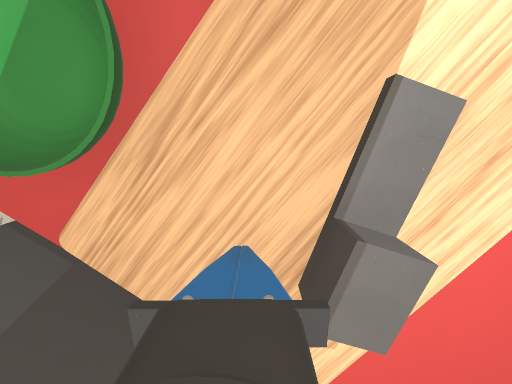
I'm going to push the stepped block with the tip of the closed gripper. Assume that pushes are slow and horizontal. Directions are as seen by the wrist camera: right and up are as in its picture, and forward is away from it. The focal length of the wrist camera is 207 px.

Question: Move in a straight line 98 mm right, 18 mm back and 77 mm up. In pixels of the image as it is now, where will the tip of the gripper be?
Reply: (384, 142)

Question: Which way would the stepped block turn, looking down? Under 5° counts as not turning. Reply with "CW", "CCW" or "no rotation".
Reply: CW
